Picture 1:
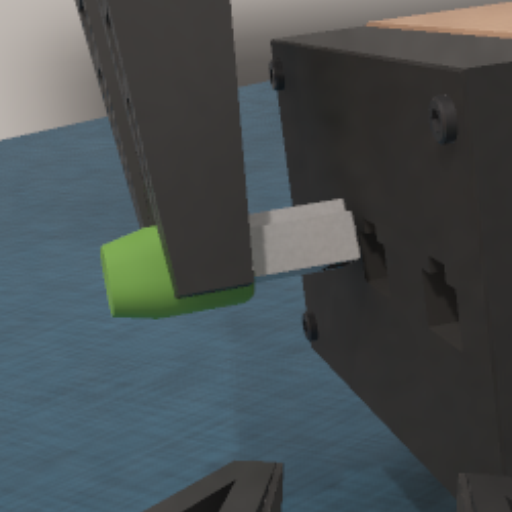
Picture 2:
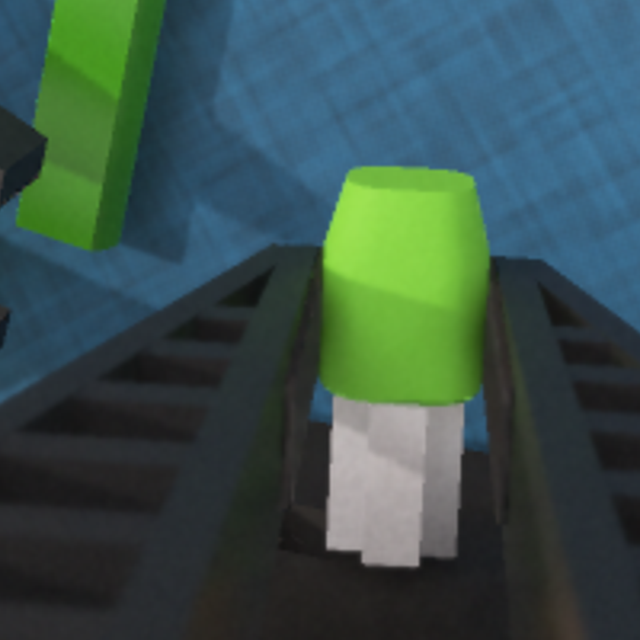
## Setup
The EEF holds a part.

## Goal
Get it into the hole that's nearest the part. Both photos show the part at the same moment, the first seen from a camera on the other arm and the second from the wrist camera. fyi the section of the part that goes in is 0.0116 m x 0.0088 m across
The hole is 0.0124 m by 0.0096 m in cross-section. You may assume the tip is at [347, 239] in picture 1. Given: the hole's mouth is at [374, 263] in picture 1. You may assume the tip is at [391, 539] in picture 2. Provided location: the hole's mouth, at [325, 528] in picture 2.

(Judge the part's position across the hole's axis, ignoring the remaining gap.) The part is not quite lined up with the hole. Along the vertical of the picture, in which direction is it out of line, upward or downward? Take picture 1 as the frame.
Upward
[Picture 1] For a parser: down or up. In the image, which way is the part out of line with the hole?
up
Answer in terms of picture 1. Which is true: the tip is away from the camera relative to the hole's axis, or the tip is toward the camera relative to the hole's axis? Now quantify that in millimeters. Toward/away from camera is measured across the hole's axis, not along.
Away, 7 mm
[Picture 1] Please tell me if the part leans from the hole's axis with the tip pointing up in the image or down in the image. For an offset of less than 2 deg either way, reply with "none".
none
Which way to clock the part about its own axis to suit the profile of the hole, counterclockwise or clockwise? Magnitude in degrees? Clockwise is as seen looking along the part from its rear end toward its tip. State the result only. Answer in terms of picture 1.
Clockwise, 17 deg
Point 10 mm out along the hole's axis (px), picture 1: [302, 276]
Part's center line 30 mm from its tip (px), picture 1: [134, 276]
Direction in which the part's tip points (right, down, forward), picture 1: [0.96, -0.17, 0.21]
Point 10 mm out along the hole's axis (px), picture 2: [330, 427]
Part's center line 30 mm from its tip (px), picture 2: [408, 220]
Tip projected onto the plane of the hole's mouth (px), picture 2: [390, 554]
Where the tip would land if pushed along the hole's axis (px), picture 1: [358, 237]
